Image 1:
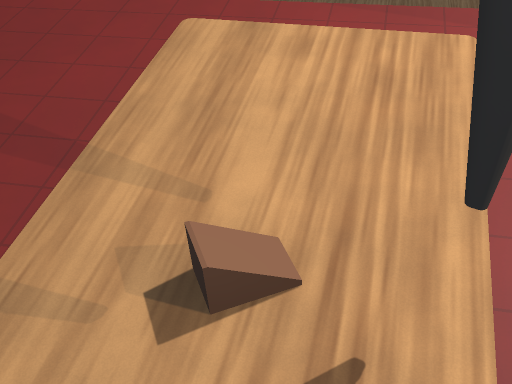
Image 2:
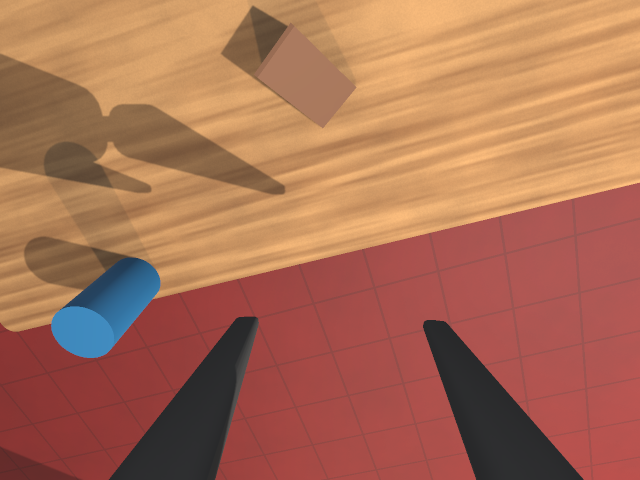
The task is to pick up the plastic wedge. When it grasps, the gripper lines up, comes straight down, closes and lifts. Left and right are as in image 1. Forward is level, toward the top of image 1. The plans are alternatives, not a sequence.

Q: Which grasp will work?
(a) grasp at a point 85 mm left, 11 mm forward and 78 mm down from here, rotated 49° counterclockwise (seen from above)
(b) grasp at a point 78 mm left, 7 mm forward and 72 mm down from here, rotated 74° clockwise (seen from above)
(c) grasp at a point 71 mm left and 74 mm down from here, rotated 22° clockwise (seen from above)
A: (a)

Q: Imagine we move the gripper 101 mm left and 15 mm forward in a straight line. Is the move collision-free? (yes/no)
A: yes
